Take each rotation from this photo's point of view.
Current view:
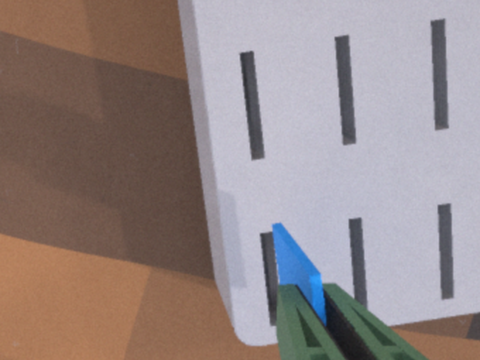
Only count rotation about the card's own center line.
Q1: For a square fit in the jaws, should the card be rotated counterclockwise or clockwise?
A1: clockwise
